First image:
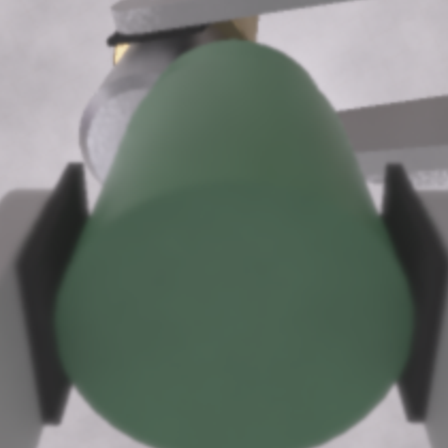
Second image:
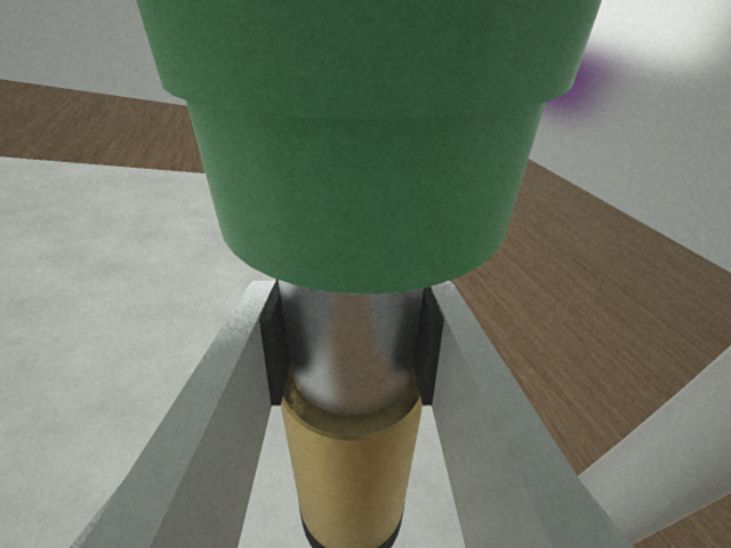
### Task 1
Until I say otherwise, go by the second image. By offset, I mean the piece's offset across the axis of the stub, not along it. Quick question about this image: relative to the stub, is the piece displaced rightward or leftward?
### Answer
It's displaced rightward.
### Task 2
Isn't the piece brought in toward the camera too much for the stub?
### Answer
Yes
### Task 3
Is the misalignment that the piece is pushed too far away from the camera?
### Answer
No
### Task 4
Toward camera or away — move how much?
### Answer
14.5 mm away from the camera.
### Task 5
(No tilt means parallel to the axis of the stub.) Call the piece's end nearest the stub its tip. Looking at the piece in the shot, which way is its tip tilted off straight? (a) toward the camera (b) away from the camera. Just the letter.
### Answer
b
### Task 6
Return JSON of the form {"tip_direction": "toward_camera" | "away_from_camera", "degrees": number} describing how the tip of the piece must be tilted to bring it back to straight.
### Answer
{"tip_direction": "toward_camera", "degrees": 3}
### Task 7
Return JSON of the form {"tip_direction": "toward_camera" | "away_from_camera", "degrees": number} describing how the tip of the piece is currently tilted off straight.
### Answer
{"tip_direction": "away_from_camera", "degrees": 3}
